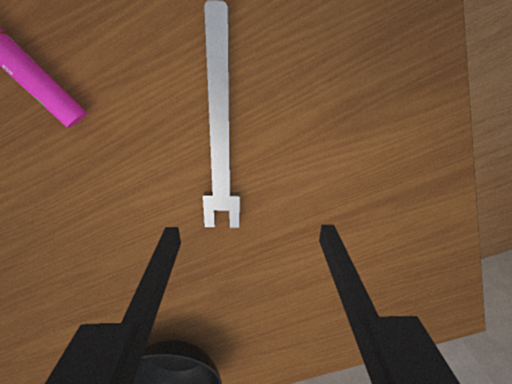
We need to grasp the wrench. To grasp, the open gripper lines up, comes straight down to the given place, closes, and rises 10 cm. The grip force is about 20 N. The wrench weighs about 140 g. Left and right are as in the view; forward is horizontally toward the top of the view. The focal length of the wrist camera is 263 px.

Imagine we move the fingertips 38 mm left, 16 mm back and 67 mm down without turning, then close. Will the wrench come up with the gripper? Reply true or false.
false

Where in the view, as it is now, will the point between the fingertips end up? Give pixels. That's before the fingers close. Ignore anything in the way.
(199, 196)
